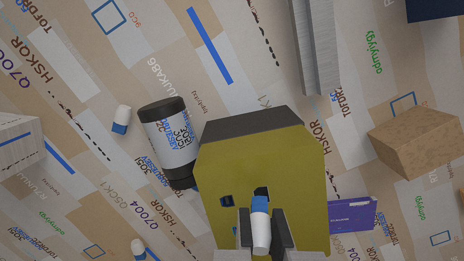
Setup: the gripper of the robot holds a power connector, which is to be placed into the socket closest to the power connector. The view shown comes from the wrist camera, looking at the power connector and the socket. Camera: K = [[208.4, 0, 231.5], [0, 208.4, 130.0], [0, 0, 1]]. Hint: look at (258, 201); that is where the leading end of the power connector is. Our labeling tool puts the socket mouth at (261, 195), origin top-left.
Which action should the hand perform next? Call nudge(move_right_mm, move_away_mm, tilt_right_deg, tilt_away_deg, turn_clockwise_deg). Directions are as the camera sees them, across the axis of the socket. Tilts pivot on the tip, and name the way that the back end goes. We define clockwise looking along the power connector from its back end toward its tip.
nudge(2.6, 4.7, 8, -17, -14)
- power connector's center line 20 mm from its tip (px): (259, 232)
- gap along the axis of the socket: 11.0 mm
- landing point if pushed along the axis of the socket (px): (256, 190)
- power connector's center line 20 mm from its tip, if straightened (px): (263, 225)
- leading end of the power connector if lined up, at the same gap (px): (263, 206)
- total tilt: 18.6 deg
